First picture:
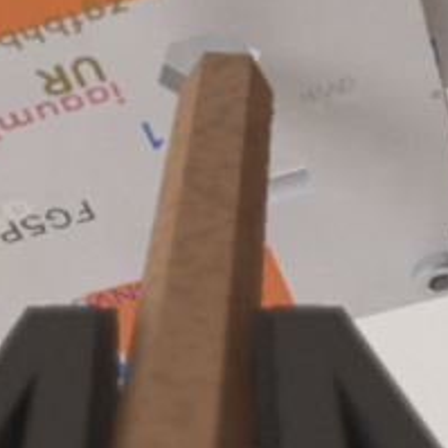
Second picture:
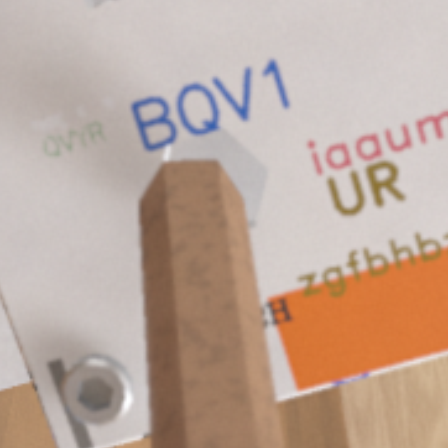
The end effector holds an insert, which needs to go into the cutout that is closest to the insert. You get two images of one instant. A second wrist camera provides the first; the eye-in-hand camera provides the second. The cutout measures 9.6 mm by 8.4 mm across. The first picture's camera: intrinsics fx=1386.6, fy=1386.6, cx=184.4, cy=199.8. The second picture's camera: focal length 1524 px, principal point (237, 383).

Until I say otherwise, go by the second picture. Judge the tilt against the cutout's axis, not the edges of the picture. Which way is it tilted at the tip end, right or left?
left
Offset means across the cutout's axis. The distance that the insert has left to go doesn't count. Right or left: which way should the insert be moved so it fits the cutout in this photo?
right
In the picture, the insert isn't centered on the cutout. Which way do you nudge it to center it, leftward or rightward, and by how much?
Rightward, 1.3 mm
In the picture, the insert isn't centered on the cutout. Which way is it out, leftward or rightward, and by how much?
Leftward, 1.3 mm
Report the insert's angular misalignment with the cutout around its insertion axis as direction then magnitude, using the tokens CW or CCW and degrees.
CW 18
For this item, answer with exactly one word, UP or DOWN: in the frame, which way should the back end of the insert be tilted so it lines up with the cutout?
UP
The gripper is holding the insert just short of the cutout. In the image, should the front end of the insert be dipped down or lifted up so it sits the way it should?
down
